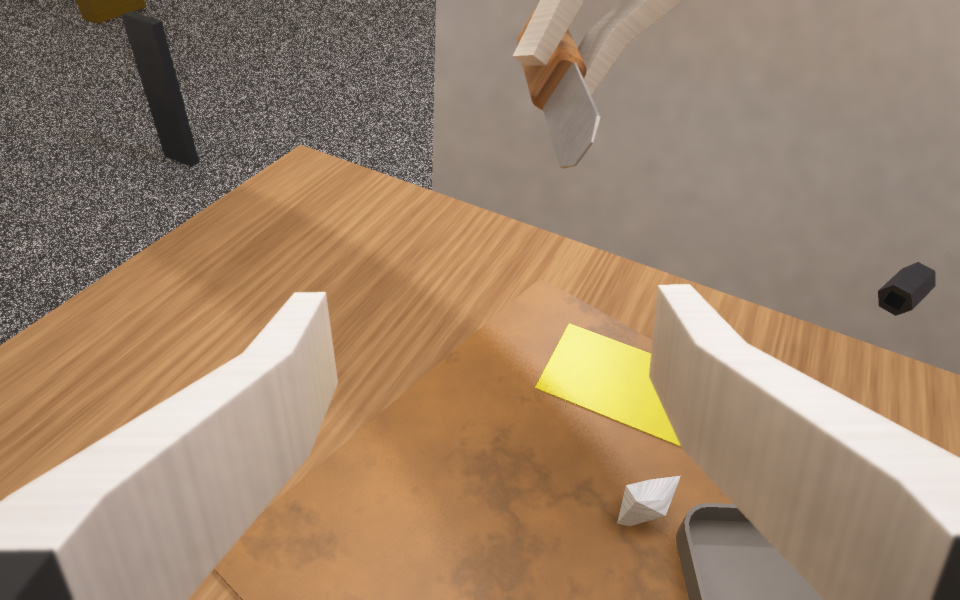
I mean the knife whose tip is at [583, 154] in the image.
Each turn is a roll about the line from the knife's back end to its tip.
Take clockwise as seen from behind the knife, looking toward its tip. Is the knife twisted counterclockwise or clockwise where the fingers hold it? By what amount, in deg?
6.6 deg clockwise
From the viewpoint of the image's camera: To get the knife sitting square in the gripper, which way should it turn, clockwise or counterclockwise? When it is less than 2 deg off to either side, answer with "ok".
clockwise
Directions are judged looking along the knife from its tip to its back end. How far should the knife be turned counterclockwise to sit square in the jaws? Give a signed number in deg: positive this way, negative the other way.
-6.6
